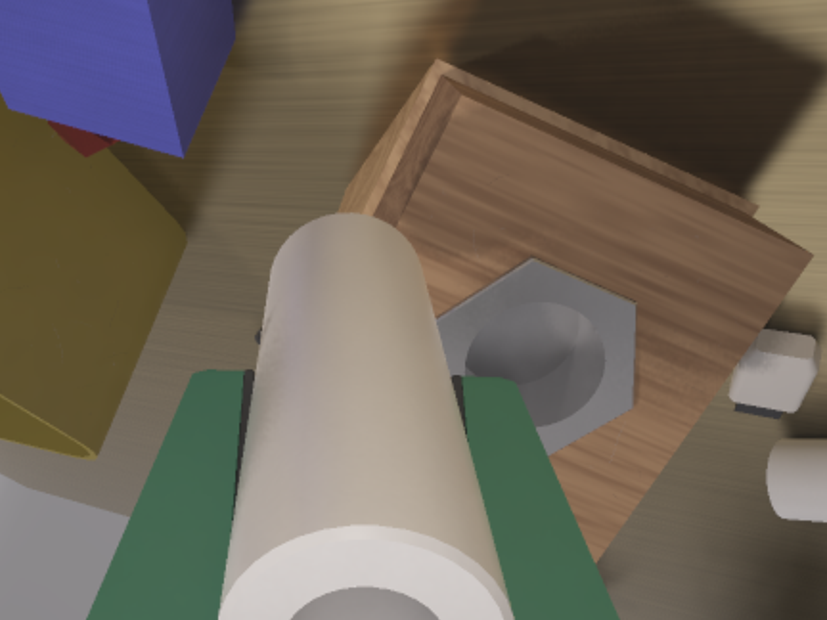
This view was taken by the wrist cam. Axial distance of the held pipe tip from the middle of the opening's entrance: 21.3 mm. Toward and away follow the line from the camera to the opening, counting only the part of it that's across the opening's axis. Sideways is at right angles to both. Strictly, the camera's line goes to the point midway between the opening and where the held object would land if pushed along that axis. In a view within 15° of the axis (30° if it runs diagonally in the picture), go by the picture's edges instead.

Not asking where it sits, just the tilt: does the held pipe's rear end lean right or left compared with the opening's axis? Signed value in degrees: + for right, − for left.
-1
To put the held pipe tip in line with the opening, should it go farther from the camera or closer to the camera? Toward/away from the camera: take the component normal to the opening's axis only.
Farther
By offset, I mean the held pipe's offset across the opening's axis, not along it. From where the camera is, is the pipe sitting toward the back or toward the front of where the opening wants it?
front
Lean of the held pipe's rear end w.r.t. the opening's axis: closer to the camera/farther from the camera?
Farther
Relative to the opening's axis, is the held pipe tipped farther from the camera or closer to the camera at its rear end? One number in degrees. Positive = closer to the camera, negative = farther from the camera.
-3
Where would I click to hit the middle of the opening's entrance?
(534, 366)
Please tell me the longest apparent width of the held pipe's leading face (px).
154
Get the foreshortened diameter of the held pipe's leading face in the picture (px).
141
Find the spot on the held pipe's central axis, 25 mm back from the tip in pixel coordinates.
(349, 354)
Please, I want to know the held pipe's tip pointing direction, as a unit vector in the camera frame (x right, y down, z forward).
[0.06, -0.44, 0.90]
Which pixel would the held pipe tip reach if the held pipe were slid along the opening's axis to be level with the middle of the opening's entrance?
(343, 248)
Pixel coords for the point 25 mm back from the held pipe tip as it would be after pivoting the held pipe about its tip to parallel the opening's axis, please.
(349, 346)
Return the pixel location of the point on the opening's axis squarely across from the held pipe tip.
(560, 417)
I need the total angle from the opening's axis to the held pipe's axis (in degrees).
3
